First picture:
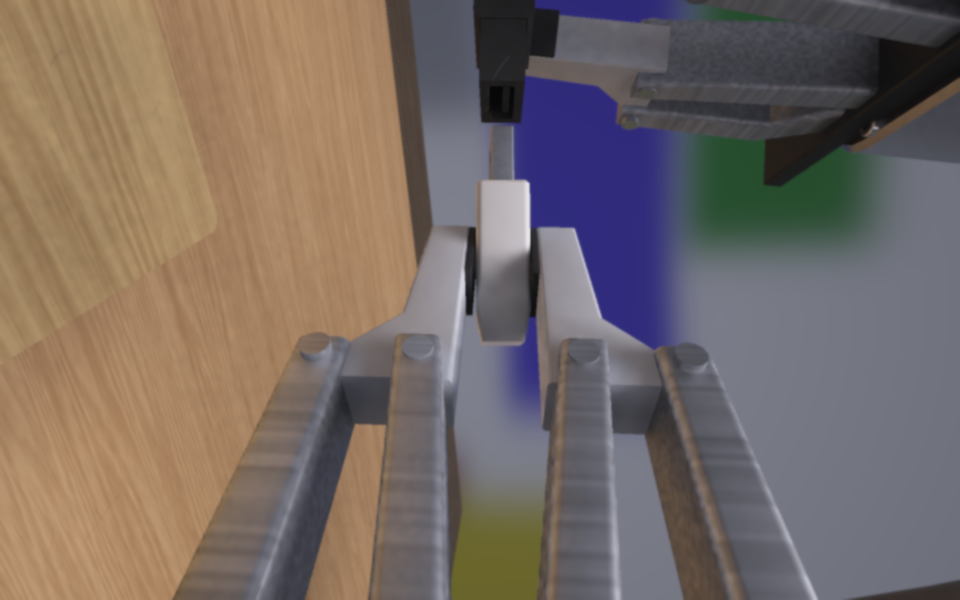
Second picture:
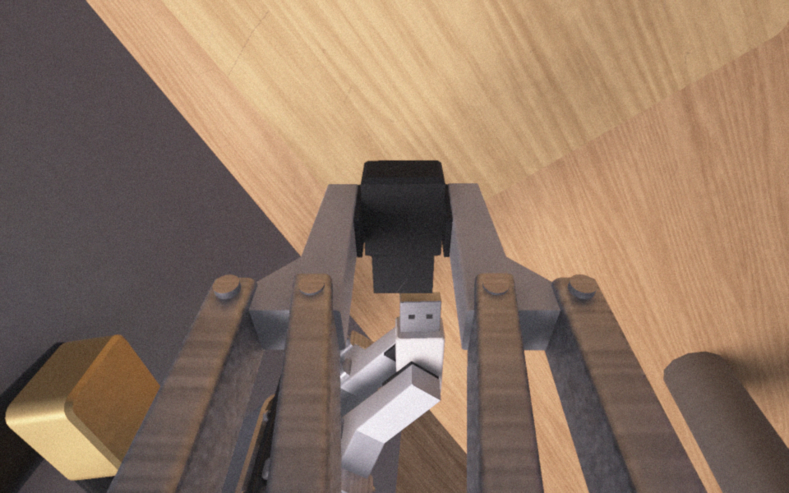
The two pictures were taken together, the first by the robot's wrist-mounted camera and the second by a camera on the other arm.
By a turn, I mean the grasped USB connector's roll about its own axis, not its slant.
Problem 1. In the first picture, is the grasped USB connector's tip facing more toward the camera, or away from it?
away
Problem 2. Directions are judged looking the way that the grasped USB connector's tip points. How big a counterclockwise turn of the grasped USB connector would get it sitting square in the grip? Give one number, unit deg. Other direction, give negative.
2
